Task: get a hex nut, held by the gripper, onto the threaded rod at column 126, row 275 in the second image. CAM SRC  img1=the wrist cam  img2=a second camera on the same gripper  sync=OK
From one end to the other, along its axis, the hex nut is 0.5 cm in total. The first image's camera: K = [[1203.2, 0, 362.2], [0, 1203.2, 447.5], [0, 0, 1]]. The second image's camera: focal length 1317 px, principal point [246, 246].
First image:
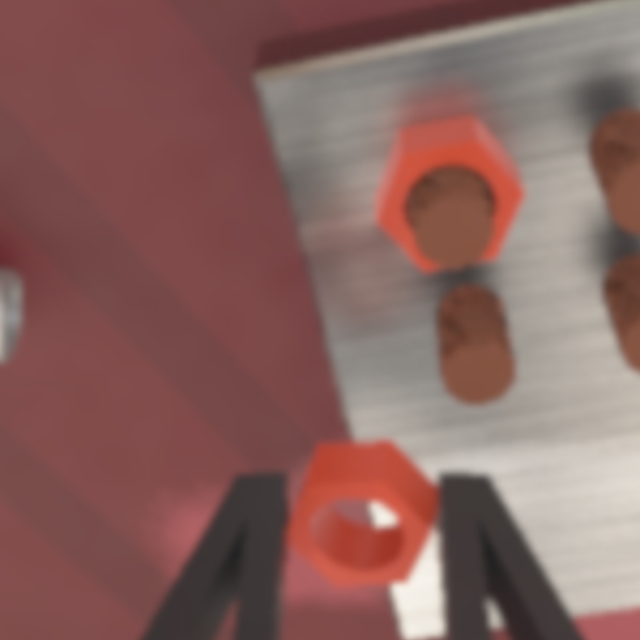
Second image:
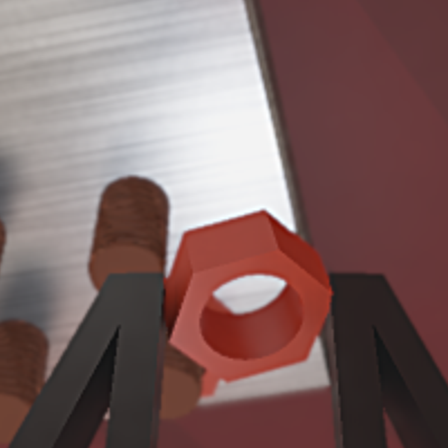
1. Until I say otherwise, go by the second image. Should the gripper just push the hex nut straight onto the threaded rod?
Not yet. Tilt the hex nut's back end 9.6° left, pivoting on its leading end. Shift the hex nut 7.9 mm left and 6.3 mm farther from the camera. Then slide it straight on.
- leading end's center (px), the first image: [369, 491]
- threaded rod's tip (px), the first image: [478, 375]
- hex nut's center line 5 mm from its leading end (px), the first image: [357, 534]
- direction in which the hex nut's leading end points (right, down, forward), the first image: [0.17, -0.60, 0.78]
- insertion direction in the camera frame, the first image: [0.00, -0.59, 0.81]
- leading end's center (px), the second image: [239, 272]
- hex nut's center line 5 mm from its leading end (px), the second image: [251, 317]
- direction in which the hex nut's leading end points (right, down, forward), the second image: [-0.17, -0.57, 0.81]
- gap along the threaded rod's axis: 7.1 mm
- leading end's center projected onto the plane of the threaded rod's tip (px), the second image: [239, 212]
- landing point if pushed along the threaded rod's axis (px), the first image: [368, 435]
